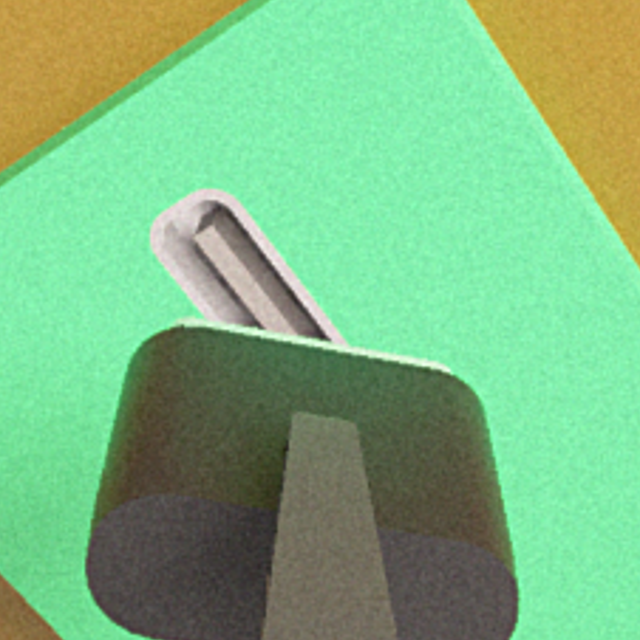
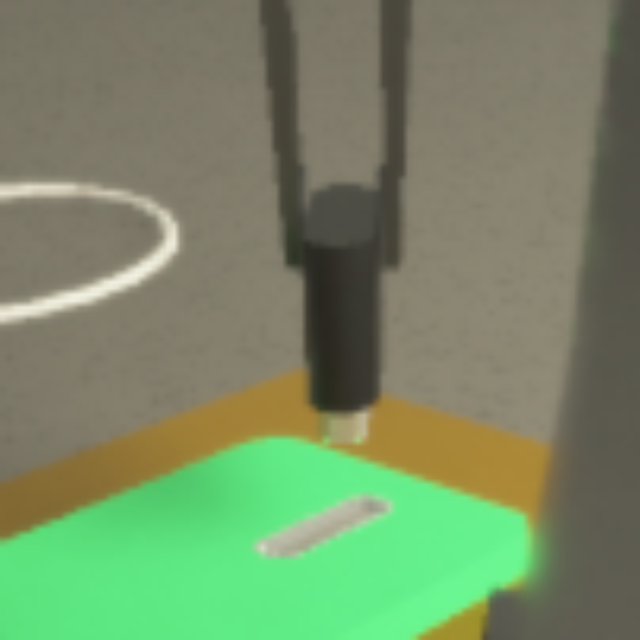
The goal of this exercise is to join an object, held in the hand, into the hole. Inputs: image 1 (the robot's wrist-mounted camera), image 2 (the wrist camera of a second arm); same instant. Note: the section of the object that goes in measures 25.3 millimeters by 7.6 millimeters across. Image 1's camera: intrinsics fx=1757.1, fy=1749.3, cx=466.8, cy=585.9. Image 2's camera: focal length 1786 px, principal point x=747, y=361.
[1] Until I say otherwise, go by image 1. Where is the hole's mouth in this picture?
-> x=263, y=314
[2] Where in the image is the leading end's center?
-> x=307, y=378
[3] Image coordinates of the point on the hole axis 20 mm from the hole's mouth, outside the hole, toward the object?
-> x=240, y=407
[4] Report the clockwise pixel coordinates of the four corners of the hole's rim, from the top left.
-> x=151, y=233, x=216, y=190, x=370, y=390, x=307, y=428
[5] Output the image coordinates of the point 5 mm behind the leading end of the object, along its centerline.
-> x=307, y=402
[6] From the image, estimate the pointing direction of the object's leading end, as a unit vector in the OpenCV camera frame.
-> [-0.07, -0.51, 0.86]
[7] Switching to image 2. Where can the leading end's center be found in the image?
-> x=347, y=410
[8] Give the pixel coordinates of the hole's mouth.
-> x=325, y=526
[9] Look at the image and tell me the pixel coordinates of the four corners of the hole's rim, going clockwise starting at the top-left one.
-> x=254, y=546, x=363, y=496, x=393, y=506, x=285, y=558
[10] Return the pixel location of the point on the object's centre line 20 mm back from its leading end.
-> x=345, y=304
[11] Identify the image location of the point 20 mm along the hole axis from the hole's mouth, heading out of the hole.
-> x=314, y=424
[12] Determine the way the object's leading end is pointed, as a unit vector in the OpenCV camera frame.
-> [-0.07, 0.91, 0.41]
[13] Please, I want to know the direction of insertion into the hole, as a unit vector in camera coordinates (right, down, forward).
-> [0.01, 0.93, 0.36]
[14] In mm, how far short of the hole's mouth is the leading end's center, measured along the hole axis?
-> 24.6 mm
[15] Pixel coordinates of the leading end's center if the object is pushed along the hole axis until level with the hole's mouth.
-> x=360, y=536
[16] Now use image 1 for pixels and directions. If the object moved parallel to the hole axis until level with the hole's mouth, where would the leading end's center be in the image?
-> x=329, y=266
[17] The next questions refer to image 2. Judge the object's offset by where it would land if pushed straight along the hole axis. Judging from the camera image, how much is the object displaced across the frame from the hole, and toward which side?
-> 5.9 mm toward the right
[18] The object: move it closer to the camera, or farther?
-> Farther
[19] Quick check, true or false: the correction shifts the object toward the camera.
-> False
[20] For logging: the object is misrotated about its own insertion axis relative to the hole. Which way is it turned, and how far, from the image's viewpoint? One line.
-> counterclockwise 44 degrees
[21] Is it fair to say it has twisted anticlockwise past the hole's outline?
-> Yes
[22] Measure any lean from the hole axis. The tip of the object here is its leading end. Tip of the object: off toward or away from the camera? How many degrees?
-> Away, 4°
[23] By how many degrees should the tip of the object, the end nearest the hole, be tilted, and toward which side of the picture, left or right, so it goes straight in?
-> 4° to the right
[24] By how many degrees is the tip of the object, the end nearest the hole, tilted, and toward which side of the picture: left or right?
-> 4° to the left
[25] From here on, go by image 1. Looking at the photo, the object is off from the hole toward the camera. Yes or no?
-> Yes
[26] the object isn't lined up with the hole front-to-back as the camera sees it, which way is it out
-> forward, toward the camera
